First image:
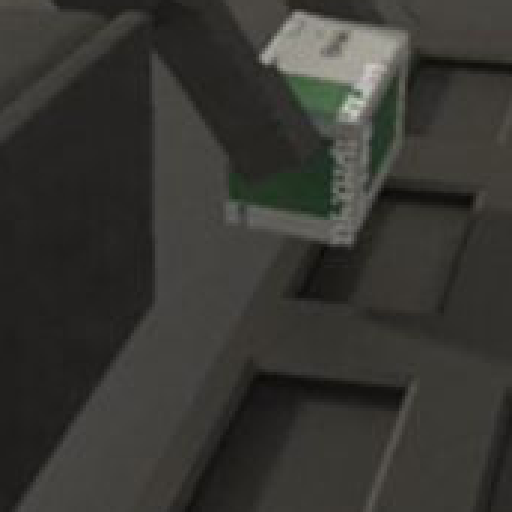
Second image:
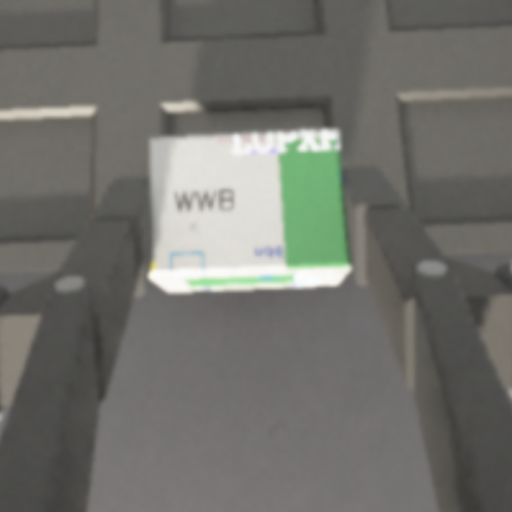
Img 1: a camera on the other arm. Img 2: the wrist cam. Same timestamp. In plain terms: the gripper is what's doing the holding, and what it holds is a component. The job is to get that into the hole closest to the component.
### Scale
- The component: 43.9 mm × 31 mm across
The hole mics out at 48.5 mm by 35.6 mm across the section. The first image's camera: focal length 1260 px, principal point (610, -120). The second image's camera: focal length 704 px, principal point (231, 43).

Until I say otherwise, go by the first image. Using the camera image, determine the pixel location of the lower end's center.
(318, 185)
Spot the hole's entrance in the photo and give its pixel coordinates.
(391, 237)
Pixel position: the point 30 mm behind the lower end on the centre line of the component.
(323, 85)
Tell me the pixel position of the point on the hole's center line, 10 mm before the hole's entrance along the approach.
(390, 205)
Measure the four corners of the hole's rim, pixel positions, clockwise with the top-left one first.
(353, 176), (478, 188), (435, 308), (292, 292)
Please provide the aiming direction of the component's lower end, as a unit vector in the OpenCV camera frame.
[-0.13, 0.92, 0.38]
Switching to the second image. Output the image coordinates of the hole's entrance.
(248, 164)
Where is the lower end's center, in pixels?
(249, 227)
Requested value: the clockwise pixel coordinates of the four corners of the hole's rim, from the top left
(167, 109), (325, 102), (335, 222), (168, 229)
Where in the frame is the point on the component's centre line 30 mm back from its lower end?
(247, 205)
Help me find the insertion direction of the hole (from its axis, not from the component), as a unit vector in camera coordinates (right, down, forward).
[0.03, 0.31, 0.95]
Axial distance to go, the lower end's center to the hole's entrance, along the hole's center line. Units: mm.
14 mm
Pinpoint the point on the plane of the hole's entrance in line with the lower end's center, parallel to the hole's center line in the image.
(249, 230)
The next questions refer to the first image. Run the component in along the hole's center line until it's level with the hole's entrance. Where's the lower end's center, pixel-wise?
(321, 228)
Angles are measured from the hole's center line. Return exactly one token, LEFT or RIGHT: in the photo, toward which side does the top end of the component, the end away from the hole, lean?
RIGHT
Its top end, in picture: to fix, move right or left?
left
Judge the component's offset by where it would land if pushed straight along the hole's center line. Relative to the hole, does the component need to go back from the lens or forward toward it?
Forward toward the lens, 7 mm.
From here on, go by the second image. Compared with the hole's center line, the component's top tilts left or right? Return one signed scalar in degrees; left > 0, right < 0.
1
